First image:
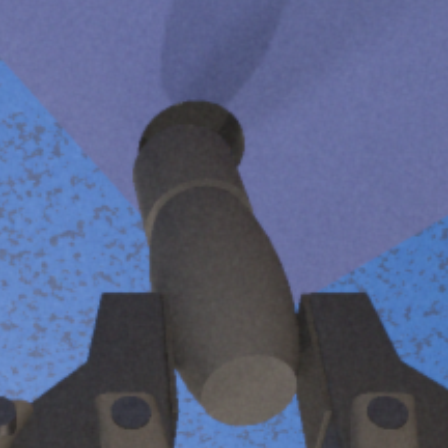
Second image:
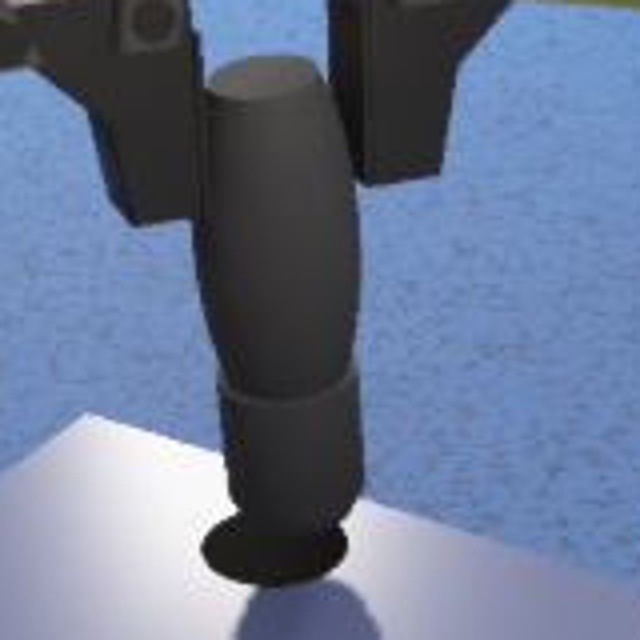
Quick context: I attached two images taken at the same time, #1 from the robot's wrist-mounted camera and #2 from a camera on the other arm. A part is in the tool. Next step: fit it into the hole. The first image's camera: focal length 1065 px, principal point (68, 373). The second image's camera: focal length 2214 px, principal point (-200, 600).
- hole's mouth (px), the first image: (191, 149)
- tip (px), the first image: (180, 161)
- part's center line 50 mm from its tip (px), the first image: (240, 364)
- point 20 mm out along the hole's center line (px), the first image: (207, 215)
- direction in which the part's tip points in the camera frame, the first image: [-0.08, -0.66, 0.75]
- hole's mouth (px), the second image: (274, 545)
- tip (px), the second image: (297, 505)
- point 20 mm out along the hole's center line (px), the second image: (268, 404)
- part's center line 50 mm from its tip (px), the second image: (266, 120)
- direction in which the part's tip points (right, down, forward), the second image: [0.19, 0.81, 0.56]
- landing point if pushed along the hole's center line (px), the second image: (298, 547)
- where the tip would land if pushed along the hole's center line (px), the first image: (176, 142)
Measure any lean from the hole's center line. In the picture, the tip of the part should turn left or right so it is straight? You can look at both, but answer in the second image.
left
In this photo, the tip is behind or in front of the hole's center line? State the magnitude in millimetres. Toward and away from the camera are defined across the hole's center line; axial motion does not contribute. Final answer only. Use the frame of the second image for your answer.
in front, 0.5 mm
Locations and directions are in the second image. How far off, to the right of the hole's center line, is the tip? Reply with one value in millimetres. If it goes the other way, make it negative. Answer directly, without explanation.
2.9
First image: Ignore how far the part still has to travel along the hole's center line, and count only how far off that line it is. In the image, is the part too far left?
Yes
